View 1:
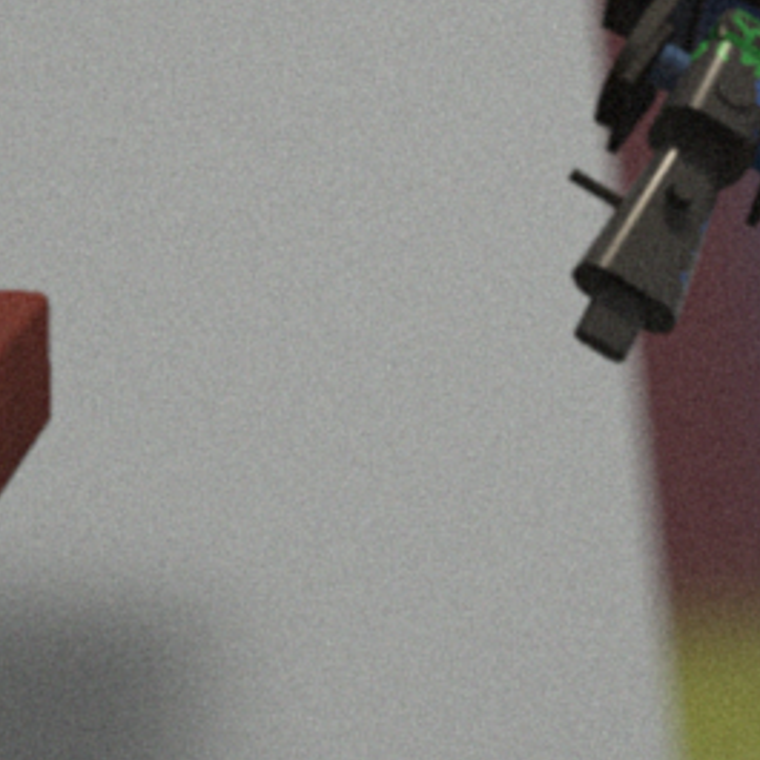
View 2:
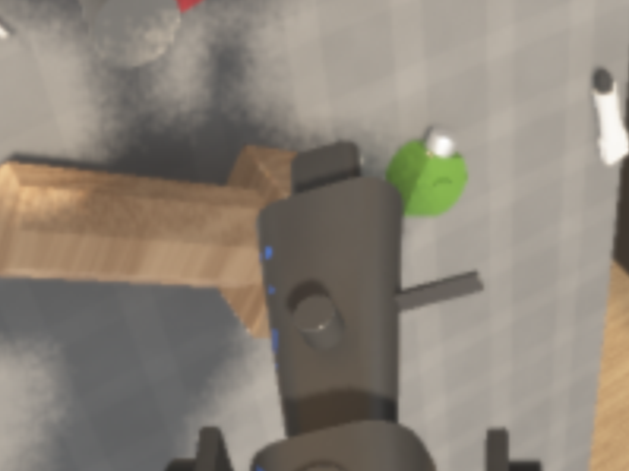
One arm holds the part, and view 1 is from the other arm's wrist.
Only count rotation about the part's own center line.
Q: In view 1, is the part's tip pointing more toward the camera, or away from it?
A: Toward

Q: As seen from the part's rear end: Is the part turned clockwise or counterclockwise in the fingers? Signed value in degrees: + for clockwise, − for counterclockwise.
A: -15
